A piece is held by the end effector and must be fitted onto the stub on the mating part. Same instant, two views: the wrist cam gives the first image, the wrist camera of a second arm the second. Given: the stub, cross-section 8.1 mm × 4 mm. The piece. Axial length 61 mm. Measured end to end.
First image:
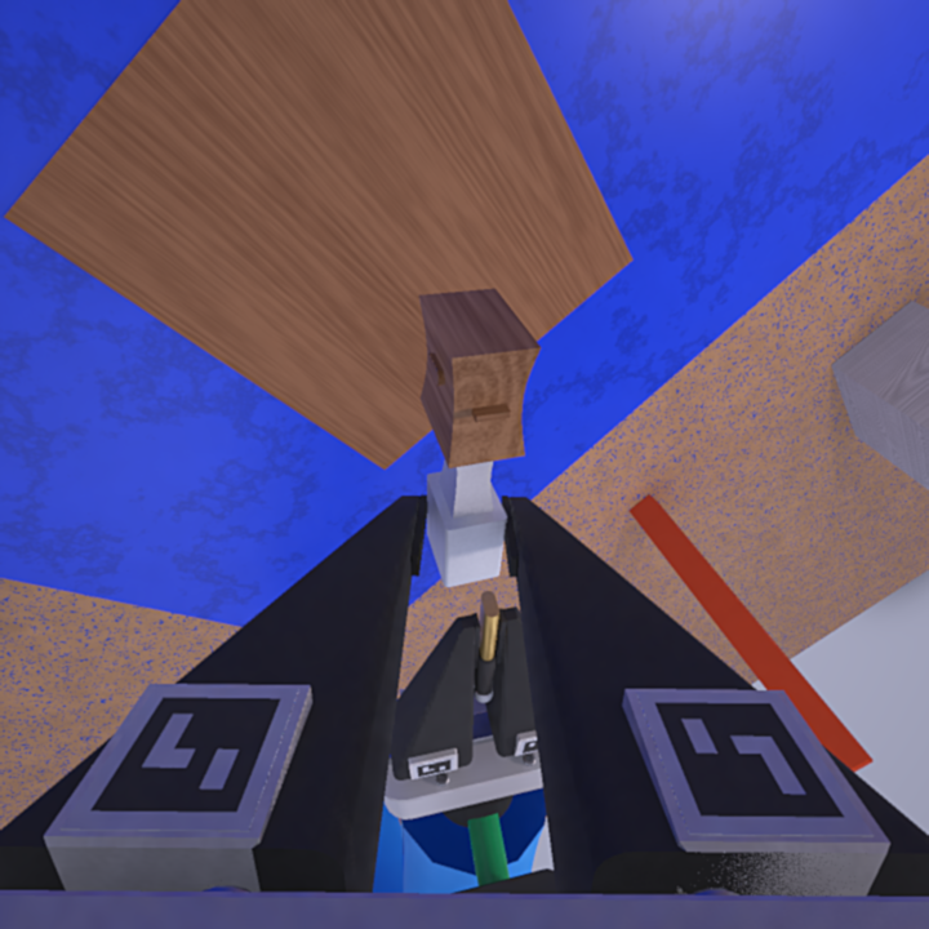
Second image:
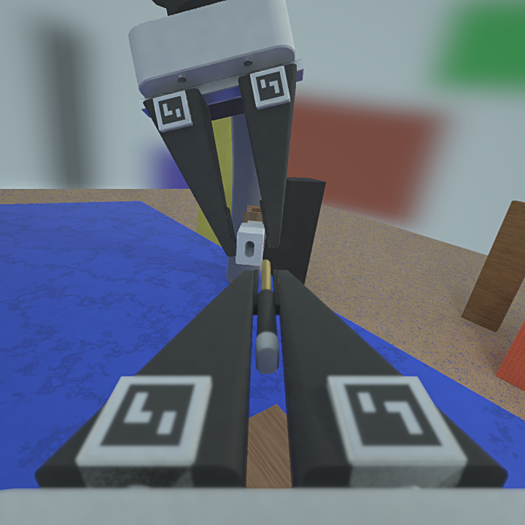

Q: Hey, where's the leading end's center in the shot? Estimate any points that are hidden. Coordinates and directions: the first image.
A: [462, 553]
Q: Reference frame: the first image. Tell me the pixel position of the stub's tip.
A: [490, 603]
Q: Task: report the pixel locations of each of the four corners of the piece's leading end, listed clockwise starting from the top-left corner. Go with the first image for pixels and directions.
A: [426, 532], [477, 522], [500, 576], [444, 588]
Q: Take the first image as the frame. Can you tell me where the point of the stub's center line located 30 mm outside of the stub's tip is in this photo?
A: [496, 537]
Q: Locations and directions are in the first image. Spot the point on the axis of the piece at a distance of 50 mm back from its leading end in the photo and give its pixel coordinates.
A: [472, 374]
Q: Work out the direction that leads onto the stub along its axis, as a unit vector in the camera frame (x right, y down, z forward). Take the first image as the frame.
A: [-0.02, 0.69, 0.72]
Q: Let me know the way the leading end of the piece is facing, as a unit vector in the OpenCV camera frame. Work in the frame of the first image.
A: [-0.04, 0.75, 0.66]
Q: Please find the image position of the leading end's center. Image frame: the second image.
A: [249, 249]
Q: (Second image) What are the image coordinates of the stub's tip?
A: [265, 268]
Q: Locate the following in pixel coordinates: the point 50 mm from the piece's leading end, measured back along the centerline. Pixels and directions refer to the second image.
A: [255, 225]
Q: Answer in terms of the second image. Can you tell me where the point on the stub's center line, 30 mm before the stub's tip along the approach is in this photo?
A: [264, 243]
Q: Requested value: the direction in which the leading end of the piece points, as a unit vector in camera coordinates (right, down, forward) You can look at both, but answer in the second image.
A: [-0.04, 0.35, -0.94]
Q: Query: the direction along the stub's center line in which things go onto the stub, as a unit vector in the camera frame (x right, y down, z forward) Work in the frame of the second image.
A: [0.00, 0.42, -0.91]
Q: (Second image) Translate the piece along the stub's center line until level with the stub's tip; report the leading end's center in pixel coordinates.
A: [247, 270]
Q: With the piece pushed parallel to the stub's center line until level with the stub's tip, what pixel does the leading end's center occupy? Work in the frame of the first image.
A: [460, 605]
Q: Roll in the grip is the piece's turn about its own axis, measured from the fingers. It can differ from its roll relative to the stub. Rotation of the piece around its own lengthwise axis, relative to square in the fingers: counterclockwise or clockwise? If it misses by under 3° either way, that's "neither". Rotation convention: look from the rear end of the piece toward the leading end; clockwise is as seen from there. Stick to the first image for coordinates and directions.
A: counterclockwise
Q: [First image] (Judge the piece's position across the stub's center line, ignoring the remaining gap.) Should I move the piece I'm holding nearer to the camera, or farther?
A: I should move it farther.
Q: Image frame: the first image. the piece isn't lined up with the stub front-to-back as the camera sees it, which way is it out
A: forward, toward the camera
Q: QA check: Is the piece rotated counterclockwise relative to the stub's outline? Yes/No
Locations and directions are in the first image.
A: Yes
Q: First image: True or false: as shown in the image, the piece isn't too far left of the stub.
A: False
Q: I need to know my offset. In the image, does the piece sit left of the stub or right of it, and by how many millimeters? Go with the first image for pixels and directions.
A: Left of it, 8 mm
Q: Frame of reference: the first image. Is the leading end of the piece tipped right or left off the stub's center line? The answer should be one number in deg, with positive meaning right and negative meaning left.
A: -1.1
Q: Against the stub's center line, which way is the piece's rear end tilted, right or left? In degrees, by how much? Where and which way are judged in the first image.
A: right, 1.1°
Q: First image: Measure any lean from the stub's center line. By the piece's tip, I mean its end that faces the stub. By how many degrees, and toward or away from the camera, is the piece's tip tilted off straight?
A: 4.7 degrees, toward the camera.
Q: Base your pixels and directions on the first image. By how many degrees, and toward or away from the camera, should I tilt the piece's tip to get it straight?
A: 4.7 degrees, away from the camera.
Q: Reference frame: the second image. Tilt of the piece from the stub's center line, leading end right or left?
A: left
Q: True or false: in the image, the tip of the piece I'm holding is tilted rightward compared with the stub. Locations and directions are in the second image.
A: False
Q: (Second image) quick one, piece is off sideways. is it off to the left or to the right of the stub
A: to the left
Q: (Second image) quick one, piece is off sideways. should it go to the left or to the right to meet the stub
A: to the right
